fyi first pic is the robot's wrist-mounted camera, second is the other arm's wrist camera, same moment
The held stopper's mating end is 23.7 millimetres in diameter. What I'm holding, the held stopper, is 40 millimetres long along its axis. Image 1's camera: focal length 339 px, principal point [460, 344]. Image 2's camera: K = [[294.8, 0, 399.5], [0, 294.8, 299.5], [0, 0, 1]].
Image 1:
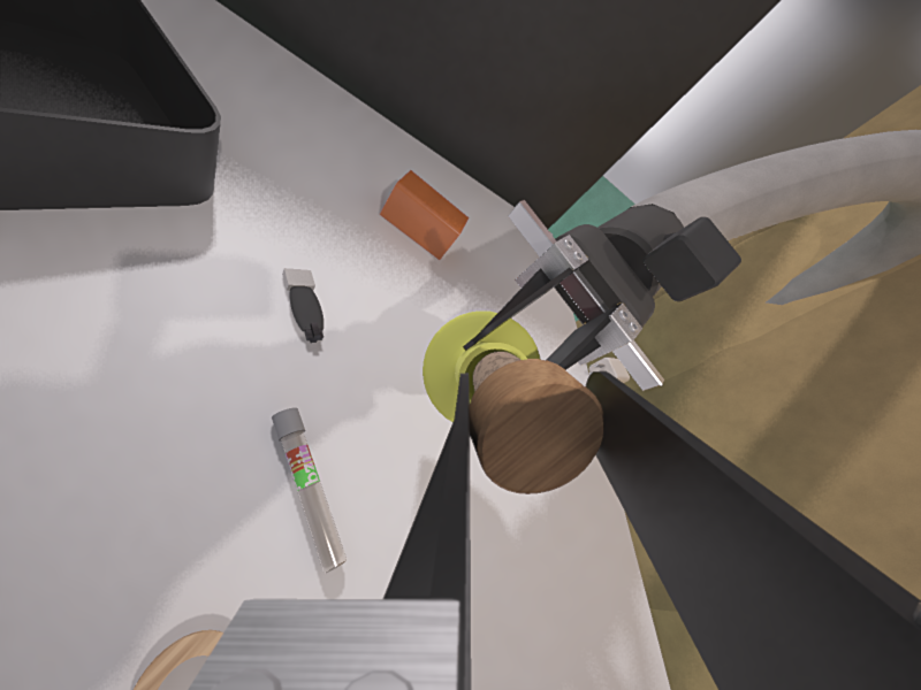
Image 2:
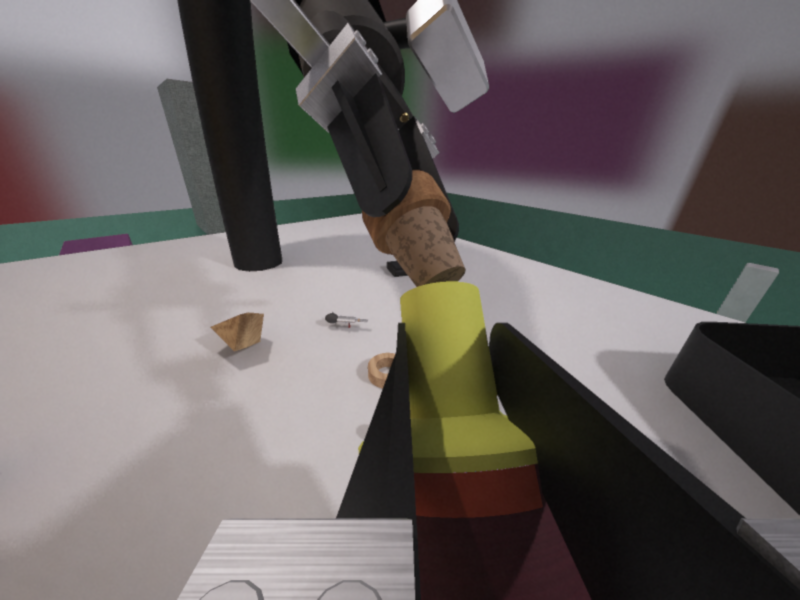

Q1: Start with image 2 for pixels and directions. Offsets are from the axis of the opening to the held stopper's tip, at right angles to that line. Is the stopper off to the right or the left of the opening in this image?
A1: The right
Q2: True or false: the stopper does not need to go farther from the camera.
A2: False
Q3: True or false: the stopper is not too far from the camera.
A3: True
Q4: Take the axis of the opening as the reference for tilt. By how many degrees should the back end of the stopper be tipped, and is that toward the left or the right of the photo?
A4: 20°, toward the right.
